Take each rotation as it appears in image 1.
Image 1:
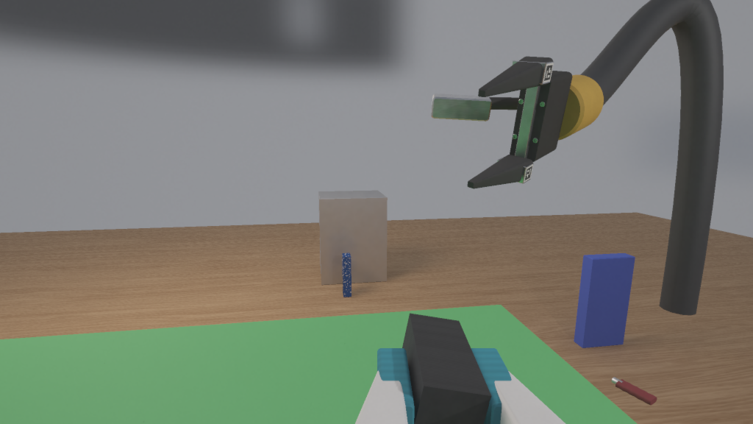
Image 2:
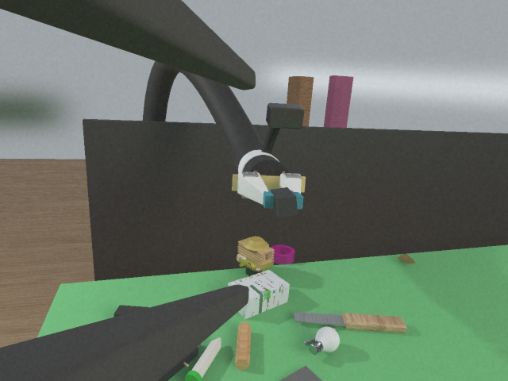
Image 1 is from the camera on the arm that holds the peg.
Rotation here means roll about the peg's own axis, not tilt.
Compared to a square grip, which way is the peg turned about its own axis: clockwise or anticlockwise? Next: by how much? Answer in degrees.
9.7° clockwise
